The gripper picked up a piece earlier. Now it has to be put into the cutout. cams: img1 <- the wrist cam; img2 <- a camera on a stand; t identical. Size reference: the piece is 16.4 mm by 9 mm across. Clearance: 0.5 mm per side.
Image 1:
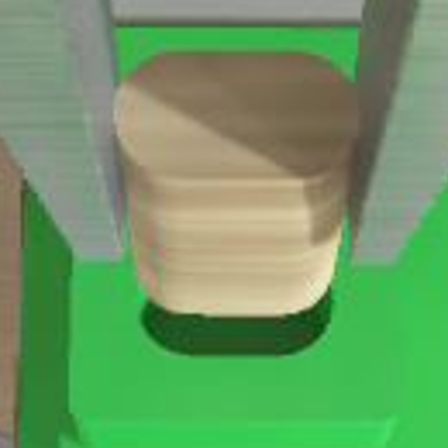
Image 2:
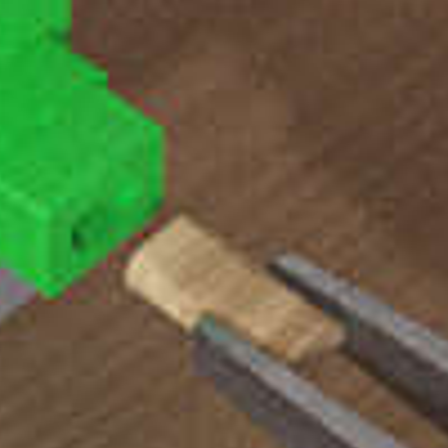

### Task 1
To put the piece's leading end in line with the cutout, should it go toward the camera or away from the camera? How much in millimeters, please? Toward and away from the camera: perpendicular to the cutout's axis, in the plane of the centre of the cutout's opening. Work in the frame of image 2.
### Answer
0.1 mm toward
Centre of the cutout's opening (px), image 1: (235, 301)
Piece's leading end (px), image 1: (234, 261)
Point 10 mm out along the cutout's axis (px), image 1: (235, 269)
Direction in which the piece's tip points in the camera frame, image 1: [-0.03, 0.25, 0.97]
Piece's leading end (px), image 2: (158, 250)
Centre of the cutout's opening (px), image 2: (106, 213)
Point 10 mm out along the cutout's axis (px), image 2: (149, 244)
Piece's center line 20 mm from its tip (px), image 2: (246, 314)
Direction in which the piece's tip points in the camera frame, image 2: [-0.75, -0.57, 0.34]
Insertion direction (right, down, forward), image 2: [-0.75, -0.57, 0.34]
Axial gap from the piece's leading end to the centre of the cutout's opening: 12.0 mm
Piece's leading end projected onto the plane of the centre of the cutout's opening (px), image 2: (106, 213)
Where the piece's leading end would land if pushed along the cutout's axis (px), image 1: (234, 300)

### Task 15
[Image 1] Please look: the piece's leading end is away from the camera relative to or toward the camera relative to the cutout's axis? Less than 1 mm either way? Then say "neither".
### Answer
neither
